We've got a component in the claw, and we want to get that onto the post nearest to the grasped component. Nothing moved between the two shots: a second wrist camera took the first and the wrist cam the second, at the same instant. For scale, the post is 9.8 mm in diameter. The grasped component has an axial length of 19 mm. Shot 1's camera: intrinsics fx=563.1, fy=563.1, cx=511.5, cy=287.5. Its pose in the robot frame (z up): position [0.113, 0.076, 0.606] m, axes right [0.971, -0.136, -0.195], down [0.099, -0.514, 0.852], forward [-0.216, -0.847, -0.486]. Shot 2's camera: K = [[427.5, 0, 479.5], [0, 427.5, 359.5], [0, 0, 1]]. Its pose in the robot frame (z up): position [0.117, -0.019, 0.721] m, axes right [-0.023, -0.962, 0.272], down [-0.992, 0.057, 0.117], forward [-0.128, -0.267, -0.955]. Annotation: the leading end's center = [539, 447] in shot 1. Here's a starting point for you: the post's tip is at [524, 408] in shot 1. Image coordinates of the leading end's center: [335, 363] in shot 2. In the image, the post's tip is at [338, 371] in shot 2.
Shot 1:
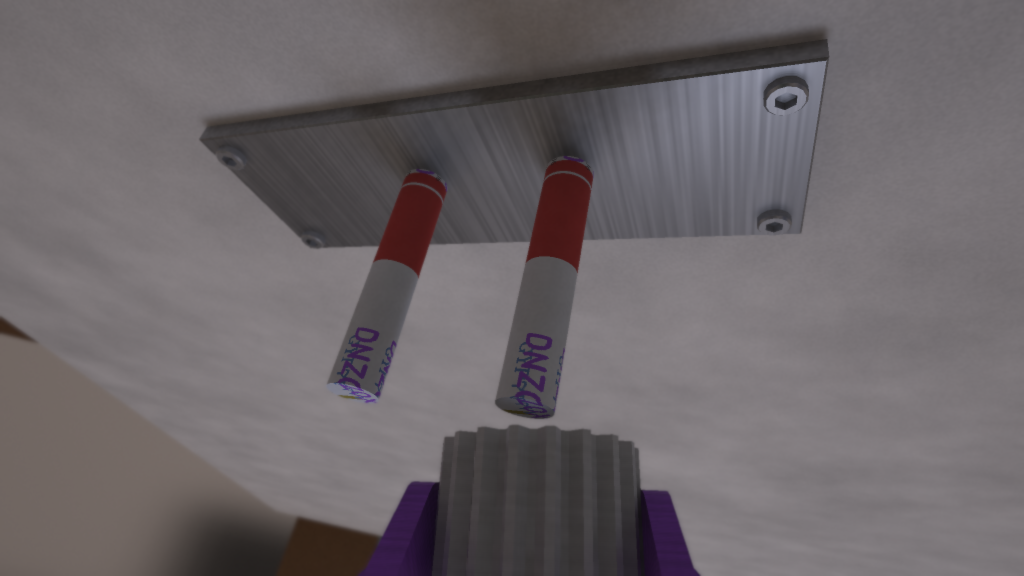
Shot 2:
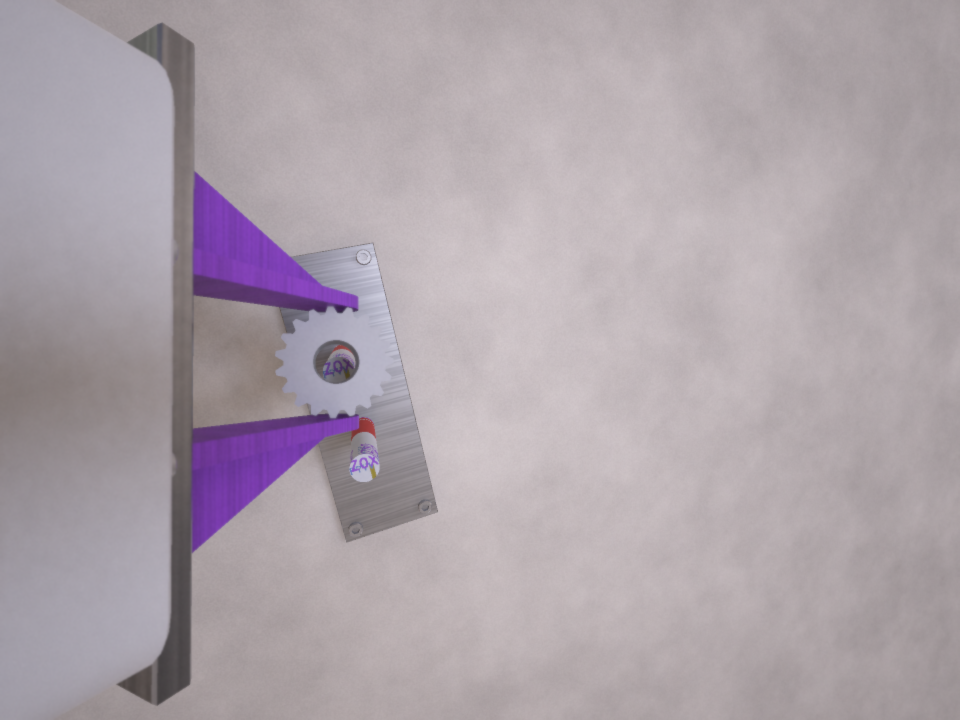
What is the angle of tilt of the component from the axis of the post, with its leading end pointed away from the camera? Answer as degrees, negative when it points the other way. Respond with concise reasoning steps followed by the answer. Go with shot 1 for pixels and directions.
If it were straight, the component would be seen about 76° from end-on
It's seen about 79° from end-on
Its rear end leans 79 - 76 = 3° farther from the camera, so its leading end points closer to the camera
Answer: -3
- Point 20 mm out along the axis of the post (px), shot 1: [498, 541]
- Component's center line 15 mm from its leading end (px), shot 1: [537, 555]
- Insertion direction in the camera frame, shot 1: [0.19, -0.85, 0.49]
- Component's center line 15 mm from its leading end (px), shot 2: [336, 362]
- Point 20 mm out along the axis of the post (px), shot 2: [335, 382]
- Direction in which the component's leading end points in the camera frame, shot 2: [-0.33, 0.03, 0.94]
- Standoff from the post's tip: 6.0 mm
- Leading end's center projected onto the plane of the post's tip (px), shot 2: [336, 360]
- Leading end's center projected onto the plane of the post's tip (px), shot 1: [546, 410]
